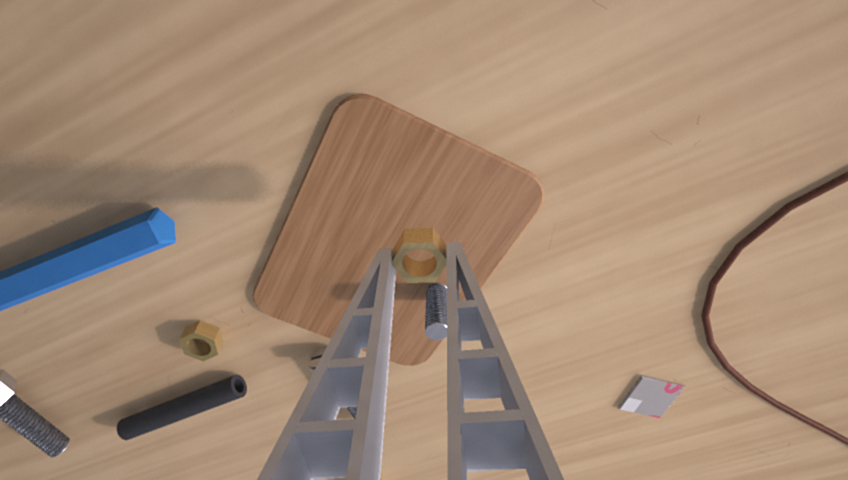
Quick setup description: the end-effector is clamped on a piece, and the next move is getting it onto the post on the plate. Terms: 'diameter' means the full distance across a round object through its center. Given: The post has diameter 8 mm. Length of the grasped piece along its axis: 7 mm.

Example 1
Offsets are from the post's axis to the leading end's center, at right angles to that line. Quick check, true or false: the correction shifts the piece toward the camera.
False
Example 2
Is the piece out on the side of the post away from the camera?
No
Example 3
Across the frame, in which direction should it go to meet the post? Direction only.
right
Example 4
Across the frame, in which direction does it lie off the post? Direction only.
left
